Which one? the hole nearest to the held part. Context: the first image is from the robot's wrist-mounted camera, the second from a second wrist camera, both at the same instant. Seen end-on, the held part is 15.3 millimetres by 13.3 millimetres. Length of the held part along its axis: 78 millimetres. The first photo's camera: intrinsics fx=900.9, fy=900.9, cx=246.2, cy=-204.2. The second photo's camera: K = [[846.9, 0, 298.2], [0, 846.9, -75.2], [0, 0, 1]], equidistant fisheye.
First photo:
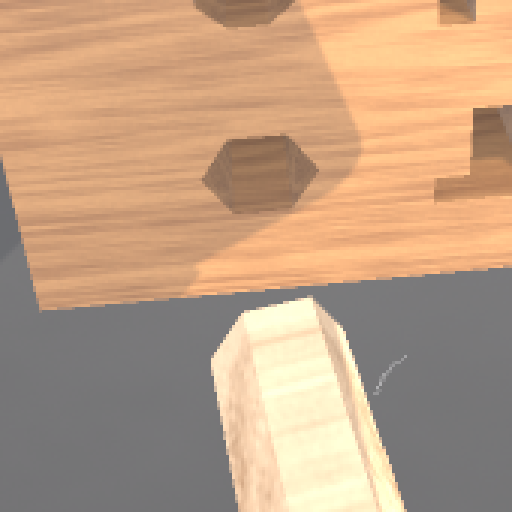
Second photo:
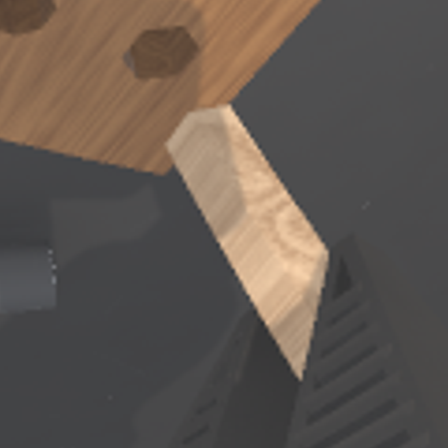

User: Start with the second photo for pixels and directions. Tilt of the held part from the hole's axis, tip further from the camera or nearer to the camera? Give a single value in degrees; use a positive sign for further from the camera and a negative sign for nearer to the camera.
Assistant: 7

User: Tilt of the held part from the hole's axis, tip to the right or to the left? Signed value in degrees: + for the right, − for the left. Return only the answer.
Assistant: -7

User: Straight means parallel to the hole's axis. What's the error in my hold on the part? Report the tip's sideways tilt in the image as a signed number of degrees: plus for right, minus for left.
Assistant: -7°

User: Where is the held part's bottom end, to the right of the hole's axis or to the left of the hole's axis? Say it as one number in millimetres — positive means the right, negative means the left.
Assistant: 2.3

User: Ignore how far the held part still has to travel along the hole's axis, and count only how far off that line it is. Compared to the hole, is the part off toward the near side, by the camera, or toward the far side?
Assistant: Toward the far side, 2.1 mm.

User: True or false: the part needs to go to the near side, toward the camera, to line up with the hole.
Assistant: True

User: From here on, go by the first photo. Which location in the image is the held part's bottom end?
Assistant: [277, 344]

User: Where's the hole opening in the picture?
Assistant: [260, 174]

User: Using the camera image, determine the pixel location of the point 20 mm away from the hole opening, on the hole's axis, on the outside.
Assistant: [272, 321]

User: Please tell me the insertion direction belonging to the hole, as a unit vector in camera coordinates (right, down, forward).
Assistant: [-0.05, -0.43, 0.90]

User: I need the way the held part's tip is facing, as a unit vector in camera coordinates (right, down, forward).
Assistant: [-0.22, -0.41, 0.89]

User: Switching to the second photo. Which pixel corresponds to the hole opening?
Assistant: [161, 53]

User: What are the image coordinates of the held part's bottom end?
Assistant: [205, 137]

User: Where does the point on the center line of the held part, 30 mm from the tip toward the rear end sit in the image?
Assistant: [280, 259]

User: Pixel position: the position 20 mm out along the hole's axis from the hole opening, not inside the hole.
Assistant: [189, 132]

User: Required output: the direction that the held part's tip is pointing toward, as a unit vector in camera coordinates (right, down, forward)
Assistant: [-0.45, -0.46, 0.76]

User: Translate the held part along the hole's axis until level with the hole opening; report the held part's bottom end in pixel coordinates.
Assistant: [174, 56]

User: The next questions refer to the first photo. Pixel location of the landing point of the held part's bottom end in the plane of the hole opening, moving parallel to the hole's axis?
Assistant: [264, 191]
